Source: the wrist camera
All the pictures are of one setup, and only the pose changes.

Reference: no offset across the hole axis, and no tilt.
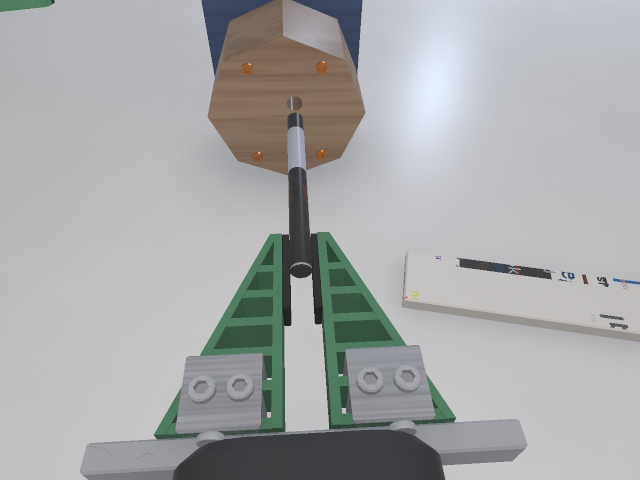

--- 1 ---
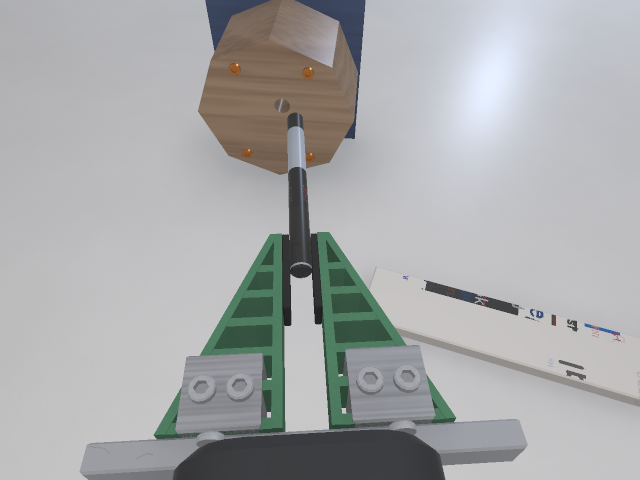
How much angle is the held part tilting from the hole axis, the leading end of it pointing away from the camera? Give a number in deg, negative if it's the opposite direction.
4.8

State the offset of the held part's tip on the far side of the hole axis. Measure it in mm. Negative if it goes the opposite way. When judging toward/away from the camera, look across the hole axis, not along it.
-2.5

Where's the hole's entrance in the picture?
[282, 105]

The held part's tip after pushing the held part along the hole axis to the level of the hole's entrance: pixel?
[298, 104]

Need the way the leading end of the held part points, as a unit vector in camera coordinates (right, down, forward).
[-0.06, -0.74, 0.67]

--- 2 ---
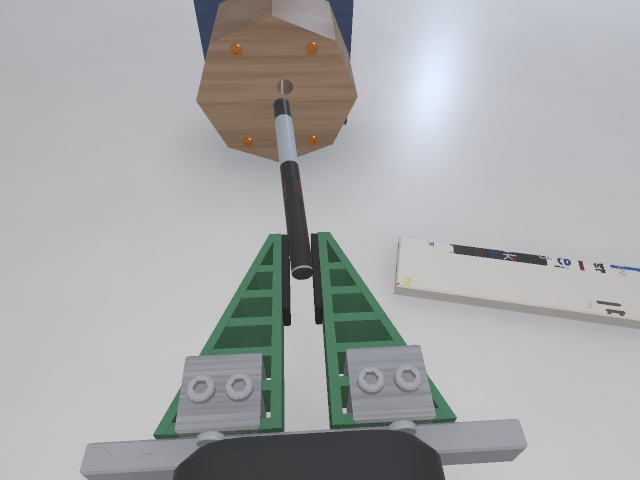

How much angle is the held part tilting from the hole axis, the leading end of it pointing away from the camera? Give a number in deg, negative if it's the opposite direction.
-5.9

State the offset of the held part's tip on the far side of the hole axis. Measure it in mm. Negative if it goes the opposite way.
-0.2

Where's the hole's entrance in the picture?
[284, 87]

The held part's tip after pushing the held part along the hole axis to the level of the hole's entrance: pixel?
[281, 86]

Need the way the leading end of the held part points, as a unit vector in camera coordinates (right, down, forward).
[-0.13, -0.80, 0.58]

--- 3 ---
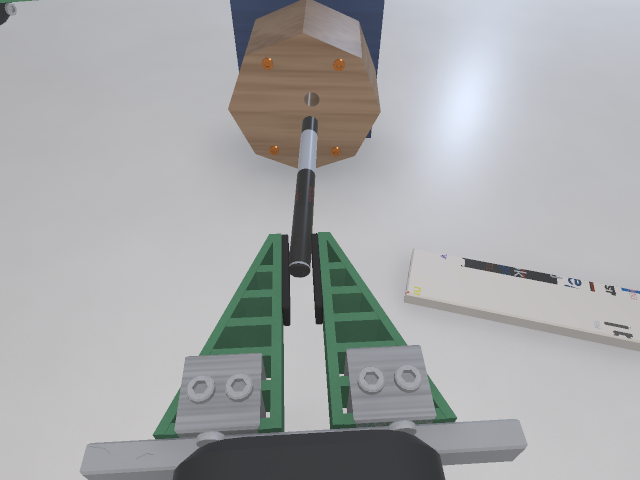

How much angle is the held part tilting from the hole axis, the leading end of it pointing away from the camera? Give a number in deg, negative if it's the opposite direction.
0.0

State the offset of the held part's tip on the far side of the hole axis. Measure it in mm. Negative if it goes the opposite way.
0.0

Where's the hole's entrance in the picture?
[311, 99]

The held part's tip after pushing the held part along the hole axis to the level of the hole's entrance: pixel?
[311, 99]

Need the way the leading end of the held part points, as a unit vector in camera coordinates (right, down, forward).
[0.03, -0.72, 0.69]

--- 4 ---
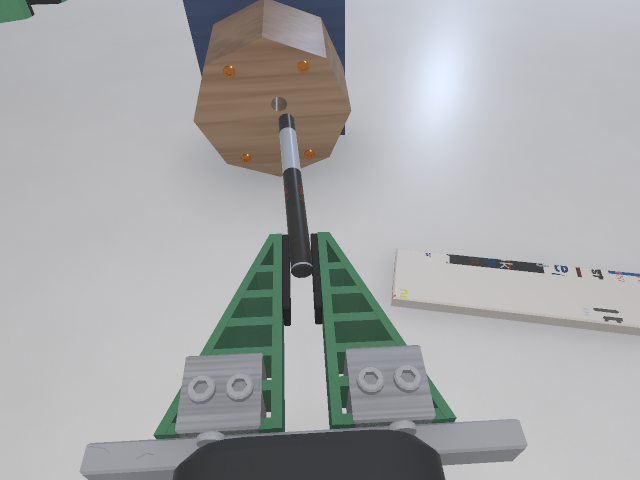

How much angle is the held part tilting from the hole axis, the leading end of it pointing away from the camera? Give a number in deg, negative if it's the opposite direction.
0.4

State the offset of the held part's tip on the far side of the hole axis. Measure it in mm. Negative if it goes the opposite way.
0.2

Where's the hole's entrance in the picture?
[279, 104]

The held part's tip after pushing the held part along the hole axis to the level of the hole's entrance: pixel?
[286, 104]

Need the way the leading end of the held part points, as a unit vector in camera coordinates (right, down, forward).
[-0.11, -0.73, 0.67]

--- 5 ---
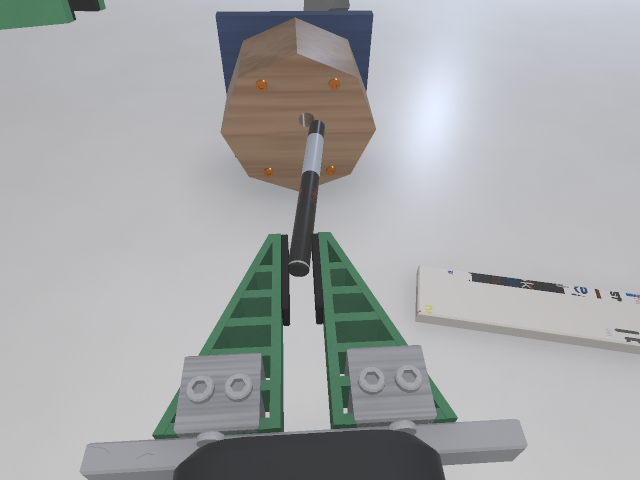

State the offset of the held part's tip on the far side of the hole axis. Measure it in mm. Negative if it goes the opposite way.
-1.9

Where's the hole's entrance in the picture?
[306, 119]

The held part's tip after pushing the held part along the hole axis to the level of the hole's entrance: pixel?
[316, 114]

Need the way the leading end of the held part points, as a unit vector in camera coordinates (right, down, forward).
[0.07, -0.70, 0.71]

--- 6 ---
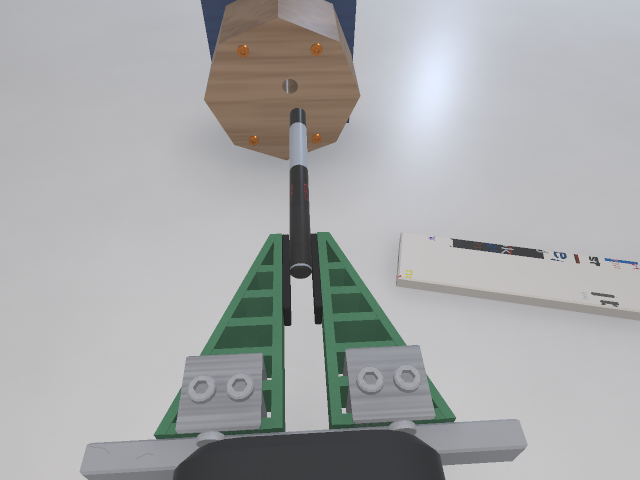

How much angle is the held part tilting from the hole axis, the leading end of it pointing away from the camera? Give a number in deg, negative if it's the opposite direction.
-1.9

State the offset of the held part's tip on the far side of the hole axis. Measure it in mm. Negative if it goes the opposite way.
1.5

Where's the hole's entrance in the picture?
[290, 86]

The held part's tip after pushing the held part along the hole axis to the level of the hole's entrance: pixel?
[296, 89]

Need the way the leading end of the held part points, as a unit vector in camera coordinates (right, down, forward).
[-0.04, -0.76, 0.65]

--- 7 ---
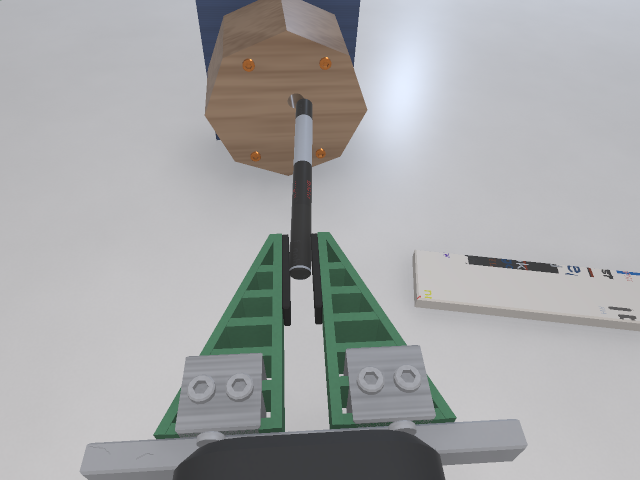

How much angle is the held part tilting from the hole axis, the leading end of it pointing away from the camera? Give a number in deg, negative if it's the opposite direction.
-4.6

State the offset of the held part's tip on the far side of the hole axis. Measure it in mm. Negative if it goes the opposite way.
-2.2

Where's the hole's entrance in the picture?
[295, 101]

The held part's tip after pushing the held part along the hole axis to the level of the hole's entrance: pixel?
[302, 94]

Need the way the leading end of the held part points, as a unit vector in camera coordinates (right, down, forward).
[0.00, -0.80, 0.59]
